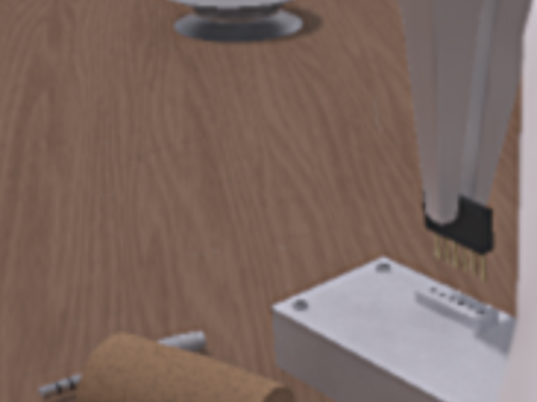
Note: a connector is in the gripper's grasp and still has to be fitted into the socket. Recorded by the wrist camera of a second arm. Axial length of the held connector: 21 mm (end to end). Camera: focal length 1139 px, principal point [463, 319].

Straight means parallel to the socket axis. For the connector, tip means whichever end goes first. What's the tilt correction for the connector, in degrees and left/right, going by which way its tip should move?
4° left
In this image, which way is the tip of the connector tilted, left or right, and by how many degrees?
Right, 4 degrees
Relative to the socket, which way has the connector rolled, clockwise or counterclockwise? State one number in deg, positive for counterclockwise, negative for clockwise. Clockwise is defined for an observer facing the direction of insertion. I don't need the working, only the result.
-4
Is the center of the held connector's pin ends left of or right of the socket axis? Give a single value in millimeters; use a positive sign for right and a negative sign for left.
1.1
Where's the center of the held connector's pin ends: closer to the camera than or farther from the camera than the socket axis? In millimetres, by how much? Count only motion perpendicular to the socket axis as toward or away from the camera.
Closer, 0.9 mm
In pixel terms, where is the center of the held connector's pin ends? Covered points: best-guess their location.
[461, 267]
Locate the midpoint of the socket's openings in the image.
[456, 300]
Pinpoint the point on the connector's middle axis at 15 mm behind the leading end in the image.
[457, 218]
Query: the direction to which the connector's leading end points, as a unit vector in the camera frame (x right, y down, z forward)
[0.06, 0.83, 0.56]
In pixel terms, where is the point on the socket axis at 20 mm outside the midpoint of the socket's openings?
[457, 234]
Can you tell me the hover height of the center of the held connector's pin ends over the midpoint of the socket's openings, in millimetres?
10.6 mm
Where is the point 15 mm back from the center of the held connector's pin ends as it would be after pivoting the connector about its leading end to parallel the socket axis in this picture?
[462, 216]
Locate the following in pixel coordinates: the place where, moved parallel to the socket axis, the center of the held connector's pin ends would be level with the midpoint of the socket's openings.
[460, 302]
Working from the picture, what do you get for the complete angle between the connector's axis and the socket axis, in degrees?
6°
